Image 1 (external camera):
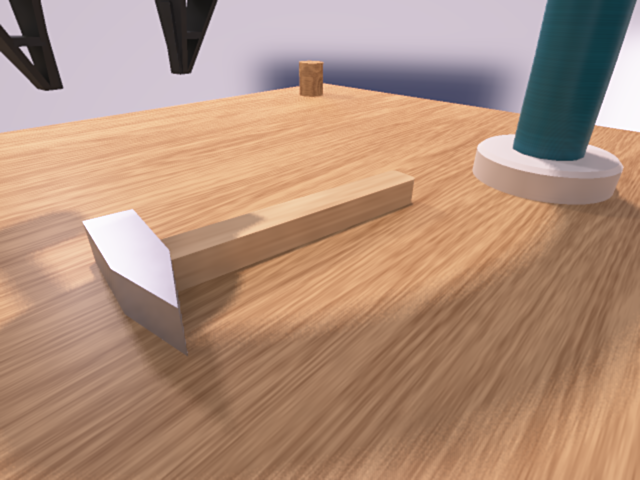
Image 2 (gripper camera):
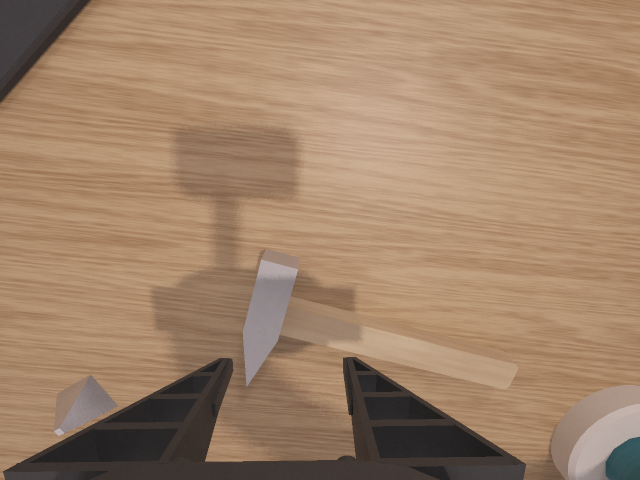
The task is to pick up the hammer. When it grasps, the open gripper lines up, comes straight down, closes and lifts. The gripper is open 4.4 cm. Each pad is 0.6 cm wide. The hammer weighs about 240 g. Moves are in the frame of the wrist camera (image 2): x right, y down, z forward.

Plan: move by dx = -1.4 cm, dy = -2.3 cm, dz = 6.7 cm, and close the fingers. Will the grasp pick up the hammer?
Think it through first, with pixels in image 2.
Open fingertips: (237, 285) and (311, 285)
Their height above the table: 0.7 cm
Way in: clear.
The fingers overlap it by 1.3 cm from their tips.
Width at the pads: 2.2 cm
Once gripped, the pads press on it about 15° from head-on.
Weight: about 240 g
Center of mass: (282, 312), 1.7 cm horizontally from the middle of where it's gripped
The pads can hold that.
Answer: Yes

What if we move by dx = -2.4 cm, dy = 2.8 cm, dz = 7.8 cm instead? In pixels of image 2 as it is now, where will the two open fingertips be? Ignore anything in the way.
(226, 364) and (296, 363)
